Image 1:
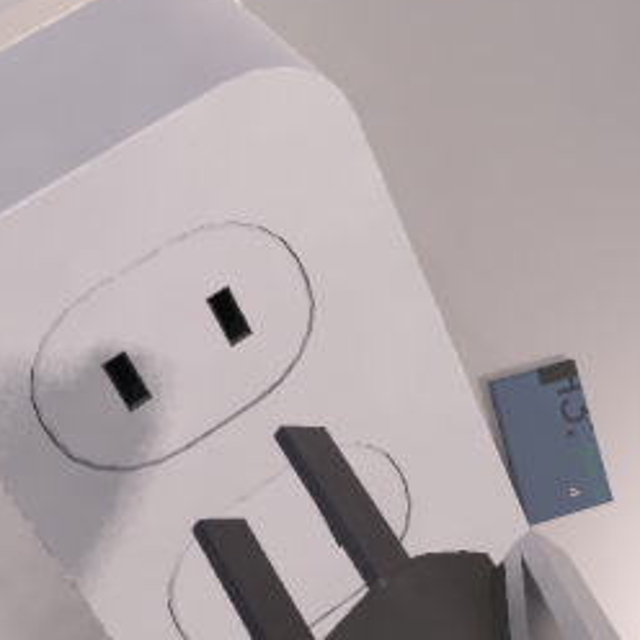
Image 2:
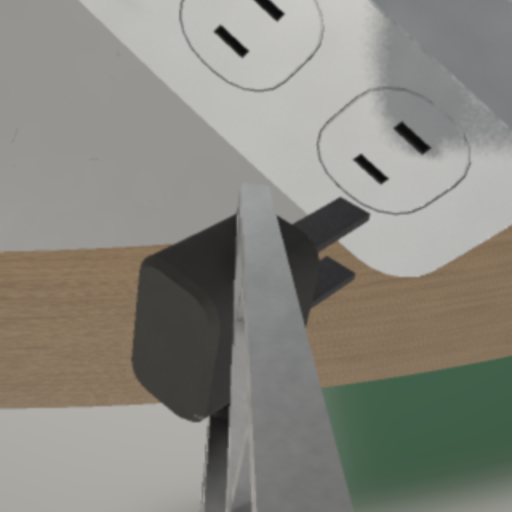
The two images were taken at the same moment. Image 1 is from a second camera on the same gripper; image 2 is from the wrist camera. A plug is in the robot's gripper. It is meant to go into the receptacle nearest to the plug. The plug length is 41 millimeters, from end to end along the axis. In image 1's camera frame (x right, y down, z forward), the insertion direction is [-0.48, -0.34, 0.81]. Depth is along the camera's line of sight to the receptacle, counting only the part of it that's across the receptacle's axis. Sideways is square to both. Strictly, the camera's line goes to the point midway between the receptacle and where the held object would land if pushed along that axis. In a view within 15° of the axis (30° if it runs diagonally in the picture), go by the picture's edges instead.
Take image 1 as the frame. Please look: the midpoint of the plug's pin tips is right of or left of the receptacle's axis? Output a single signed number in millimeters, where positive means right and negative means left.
-0.5

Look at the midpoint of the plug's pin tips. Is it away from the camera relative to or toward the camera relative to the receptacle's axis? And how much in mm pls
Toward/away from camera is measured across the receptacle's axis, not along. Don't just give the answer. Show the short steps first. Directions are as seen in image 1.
Image 1: leading end at (256, 475), receptacle at (179, 348)
Image 2: leading end at (348, 237), receptacle at (391, 154)
Let g be the gap along the axis, d the offset away from image 1's camera, and s the offset to the right in image 1
s ≈ -0.5 mm
In image 1 it looks 14.0 mm out along the axis: 0.63 g + 0.78 d = 14.0
In image 2 it looks 15.8 mm out along the axis: 0.69 g - 0.18 d + 0.7 s = 15.8
Solving: g = 23.2 mm, d = -0.8 mm
Answer: Toward, 0.8 mm

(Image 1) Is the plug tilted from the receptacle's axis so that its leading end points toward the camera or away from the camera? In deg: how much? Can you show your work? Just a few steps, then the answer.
If it were straight, the plug would be seen about 45° from end-on
It's seen about 65° from end-on
Its tail end leans 65 - 45 = 20° away from the camera, so its leading end points toward the camera
Answer: Toward, 20°

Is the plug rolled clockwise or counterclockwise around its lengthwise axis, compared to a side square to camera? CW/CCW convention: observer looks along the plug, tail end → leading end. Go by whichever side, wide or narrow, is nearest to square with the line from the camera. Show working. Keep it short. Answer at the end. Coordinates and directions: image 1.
Across its leading end, its midline runs from (211, 526) to (302, 423)
Square to the camera, that would run from (191, 519) to (320, 432)
So it's rolled about 32° counterclockwise
Answer: Counterclockwise

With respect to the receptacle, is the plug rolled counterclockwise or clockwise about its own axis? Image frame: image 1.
Counterclockwise

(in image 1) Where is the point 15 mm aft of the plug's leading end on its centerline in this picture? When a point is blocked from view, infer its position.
(337, 609)

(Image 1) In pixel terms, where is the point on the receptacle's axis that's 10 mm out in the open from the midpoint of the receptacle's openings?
(213, 400)

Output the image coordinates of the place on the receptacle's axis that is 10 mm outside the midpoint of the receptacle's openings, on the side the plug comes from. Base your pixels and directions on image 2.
(371, 187)

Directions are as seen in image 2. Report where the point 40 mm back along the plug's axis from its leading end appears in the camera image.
(172, 343)

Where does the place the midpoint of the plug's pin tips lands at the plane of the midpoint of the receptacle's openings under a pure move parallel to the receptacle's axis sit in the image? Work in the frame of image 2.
(396, 156)

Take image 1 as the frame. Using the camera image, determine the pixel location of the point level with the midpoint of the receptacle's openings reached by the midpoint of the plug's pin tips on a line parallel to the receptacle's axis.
(171, 346)

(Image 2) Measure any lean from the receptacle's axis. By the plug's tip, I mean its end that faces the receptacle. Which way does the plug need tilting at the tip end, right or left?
Left

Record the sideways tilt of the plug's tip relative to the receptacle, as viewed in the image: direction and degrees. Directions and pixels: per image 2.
Right, 19°
